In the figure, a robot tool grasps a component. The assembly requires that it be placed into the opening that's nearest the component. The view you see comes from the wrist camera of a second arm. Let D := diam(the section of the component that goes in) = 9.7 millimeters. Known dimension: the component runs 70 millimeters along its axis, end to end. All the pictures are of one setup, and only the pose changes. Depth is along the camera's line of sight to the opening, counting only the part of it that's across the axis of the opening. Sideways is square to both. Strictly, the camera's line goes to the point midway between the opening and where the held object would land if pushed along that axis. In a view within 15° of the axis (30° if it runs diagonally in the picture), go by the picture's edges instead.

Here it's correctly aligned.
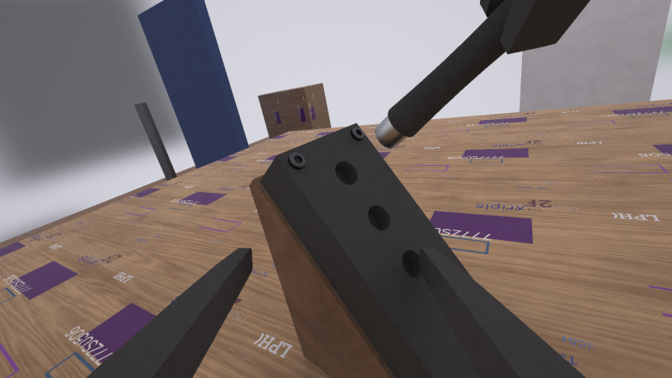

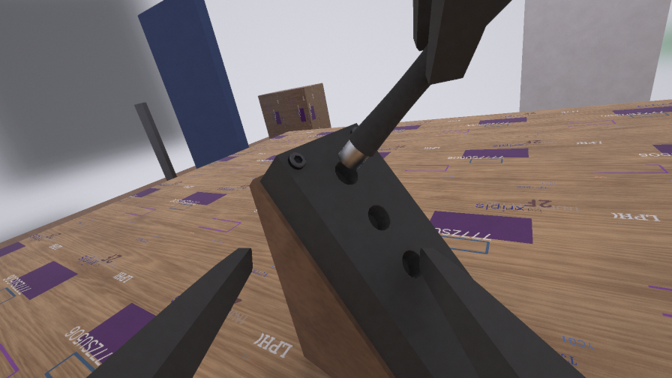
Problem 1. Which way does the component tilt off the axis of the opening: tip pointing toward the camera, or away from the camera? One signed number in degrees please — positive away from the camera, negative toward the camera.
-19.2
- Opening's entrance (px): (347, 172)
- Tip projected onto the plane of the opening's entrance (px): (338, 170)

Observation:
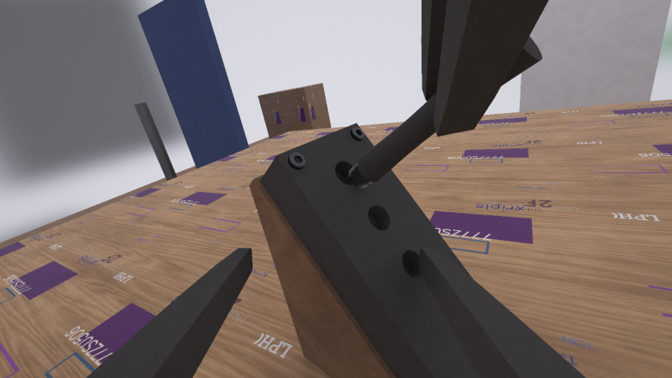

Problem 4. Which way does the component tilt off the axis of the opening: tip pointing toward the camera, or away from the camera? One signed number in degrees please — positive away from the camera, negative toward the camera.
1.9
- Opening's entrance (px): (347, 172)
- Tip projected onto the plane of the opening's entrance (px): (355, 179)

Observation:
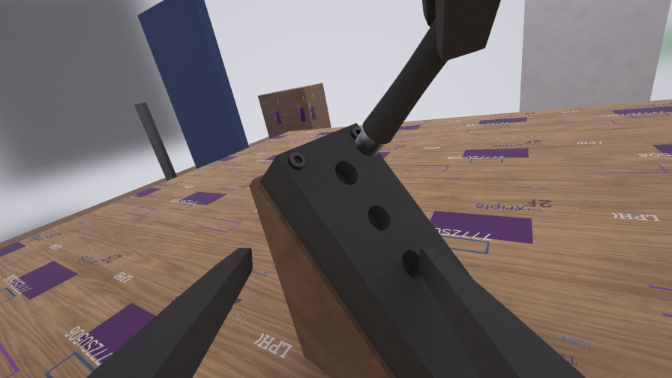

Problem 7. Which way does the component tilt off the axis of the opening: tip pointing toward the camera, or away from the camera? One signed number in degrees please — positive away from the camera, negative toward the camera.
1.9
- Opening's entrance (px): (347, 172)
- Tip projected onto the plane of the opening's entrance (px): (344, 167)

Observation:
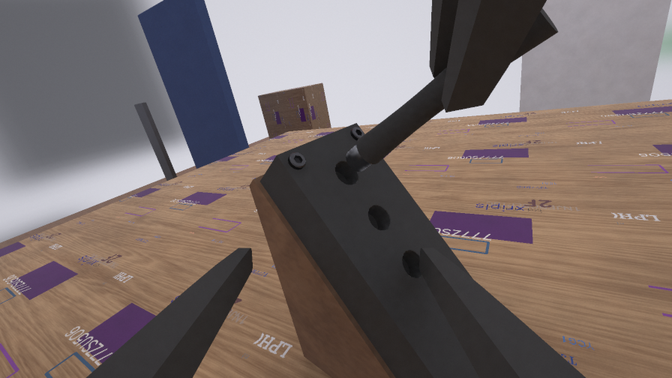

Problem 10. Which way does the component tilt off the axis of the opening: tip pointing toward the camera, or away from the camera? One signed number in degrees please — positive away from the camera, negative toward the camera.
-2.1
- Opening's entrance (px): (347, 172)
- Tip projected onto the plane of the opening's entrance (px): (346, 169)
